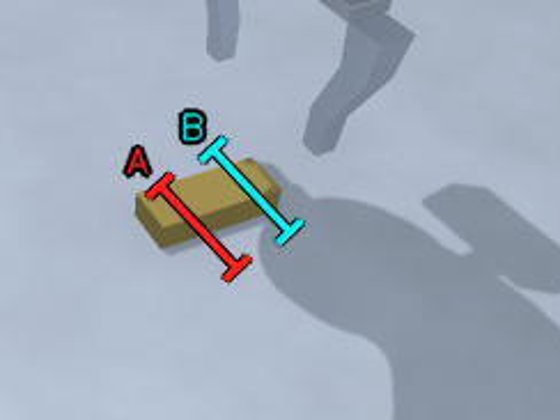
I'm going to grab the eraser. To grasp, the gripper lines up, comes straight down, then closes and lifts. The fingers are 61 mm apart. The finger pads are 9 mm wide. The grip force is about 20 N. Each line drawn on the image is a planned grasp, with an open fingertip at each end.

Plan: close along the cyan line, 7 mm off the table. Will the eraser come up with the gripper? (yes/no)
yes
